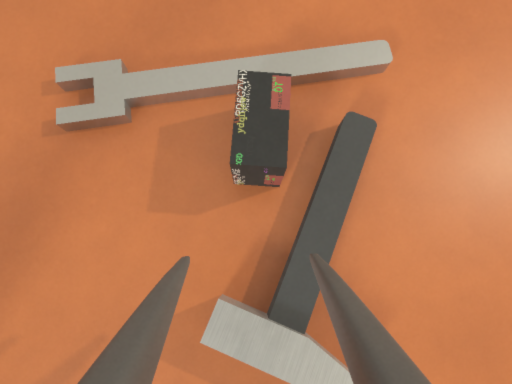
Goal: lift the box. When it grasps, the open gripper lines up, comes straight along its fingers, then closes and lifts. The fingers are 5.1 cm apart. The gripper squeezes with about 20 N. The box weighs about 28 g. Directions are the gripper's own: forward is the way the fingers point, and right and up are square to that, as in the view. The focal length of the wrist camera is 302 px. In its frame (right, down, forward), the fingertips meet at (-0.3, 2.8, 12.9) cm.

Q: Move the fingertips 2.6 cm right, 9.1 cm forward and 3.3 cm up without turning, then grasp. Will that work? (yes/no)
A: no

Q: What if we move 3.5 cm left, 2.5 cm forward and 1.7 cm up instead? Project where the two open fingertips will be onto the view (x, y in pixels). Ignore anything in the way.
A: (123, 204) and (229, 202)

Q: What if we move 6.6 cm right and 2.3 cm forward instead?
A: (330, 233) and (430, 231)

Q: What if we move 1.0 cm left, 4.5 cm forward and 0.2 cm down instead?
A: (186, 223) and (276, 221)

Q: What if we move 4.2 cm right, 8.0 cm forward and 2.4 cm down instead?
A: (273, 231) and (345, 229)
